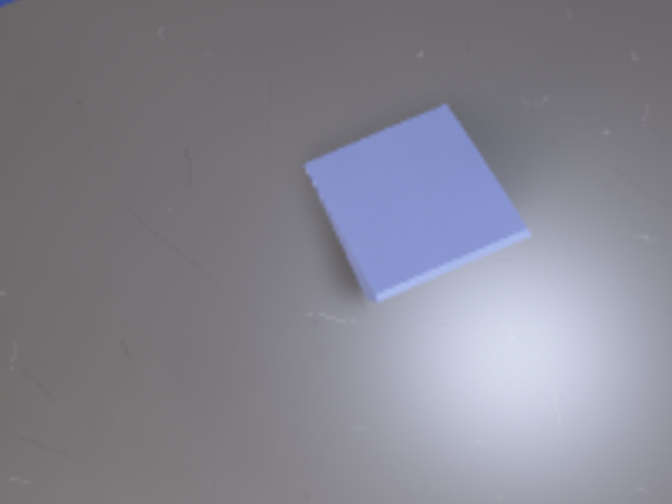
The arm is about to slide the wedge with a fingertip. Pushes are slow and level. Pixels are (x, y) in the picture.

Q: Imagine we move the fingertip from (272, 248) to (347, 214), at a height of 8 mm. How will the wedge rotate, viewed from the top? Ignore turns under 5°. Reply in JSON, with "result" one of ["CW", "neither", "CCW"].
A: {"result": "CW"}
